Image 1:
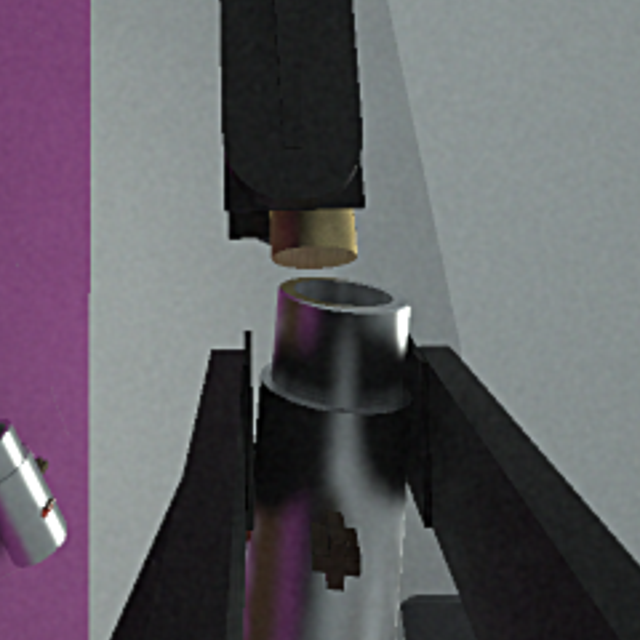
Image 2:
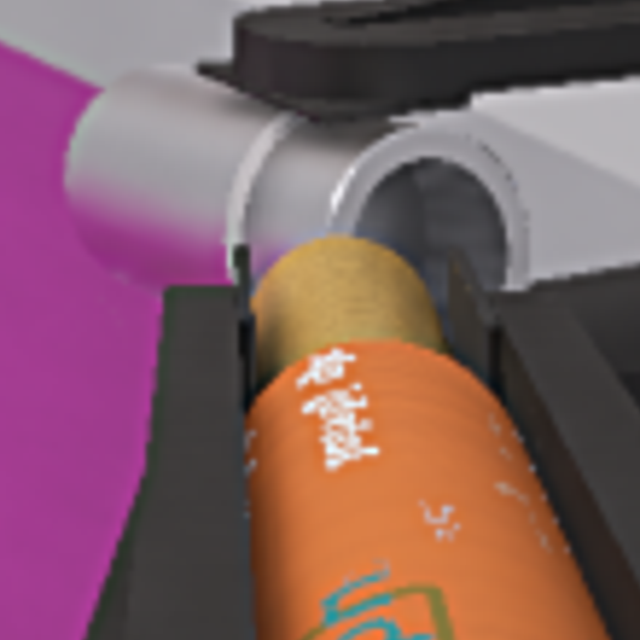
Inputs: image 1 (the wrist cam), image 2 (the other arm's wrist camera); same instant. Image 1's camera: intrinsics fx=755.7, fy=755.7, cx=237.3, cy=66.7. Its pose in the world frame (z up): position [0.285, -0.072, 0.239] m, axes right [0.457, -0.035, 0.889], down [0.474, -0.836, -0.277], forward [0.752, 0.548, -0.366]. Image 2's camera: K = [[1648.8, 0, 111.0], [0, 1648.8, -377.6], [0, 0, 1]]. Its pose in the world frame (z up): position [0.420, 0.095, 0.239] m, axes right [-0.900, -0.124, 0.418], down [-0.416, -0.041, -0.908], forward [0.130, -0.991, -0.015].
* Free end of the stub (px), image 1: (314, 258)
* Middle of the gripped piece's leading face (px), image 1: (343, 292)
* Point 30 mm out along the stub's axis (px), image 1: (326, 465)
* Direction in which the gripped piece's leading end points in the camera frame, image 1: [0.09, -1.00, 0.04]
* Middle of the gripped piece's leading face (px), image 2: (430, 255)
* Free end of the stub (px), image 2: (343, 332)
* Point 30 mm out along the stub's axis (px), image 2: (316, 215)
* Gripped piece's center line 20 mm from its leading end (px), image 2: (303, 216)
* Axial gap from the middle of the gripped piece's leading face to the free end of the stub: 7.3 mm
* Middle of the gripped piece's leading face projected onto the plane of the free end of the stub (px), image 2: (444, 286)
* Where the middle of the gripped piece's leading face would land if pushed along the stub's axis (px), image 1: (339, 244)
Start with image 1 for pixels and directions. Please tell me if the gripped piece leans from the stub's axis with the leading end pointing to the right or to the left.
Right
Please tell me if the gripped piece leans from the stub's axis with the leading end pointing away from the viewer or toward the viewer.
Toward
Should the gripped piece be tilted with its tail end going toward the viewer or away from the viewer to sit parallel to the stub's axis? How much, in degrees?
26 deg toward
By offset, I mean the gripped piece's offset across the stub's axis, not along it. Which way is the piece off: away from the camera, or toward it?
toward
